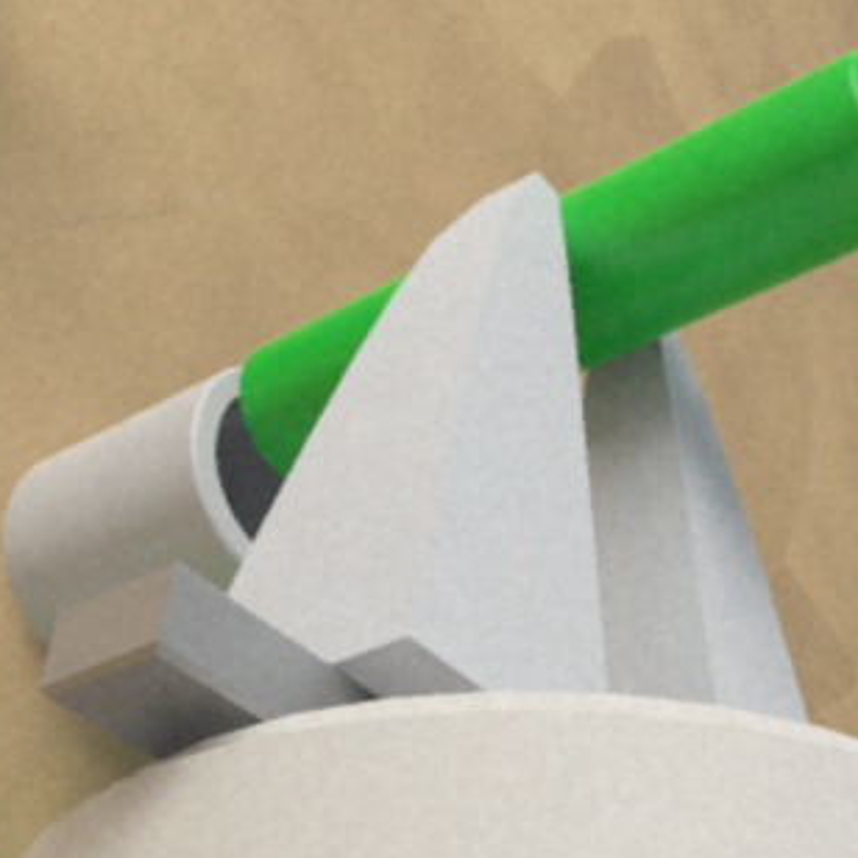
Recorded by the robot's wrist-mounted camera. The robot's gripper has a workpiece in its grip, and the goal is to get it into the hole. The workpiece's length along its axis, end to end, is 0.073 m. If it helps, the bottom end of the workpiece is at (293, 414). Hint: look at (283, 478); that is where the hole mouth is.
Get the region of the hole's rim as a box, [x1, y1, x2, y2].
[226, 404, 336, 554]
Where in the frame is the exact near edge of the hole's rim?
(237, 500)
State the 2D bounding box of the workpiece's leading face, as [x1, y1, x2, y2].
[239, 344, 344, 486]
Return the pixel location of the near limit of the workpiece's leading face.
(249, 433)
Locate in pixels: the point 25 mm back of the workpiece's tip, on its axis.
(473, 330)
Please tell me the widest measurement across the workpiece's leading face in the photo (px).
152
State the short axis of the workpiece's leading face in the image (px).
91
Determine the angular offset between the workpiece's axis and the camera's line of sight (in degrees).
54.0
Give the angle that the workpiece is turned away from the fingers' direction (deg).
90.0
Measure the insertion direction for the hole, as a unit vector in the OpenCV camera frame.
[-0.82, 0.38, 0.43]
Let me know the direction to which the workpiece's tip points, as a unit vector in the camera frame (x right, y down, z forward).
[-0.82, 0.38, 0.43]
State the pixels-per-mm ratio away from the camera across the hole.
5.7
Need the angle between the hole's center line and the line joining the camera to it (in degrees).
52.7
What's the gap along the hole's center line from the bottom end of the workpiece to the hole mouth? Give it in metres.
0.0014 m
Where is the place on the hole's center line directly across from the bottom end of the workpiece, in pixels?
(292, 474)
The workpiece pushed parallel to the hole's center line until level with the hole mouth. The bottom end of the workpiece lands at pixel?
(284, 418)
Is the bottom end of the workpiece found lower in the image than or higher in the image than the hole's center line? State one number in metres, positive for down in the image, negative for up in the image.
-0.0058
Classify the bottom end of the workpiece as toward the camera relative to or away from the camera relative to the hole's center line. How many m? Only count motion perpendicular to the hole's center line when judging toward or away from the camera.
0.0046 m away
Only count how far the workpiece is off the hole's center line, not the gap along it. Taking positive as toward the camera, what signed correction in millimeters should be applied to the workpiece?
+4.6 mm
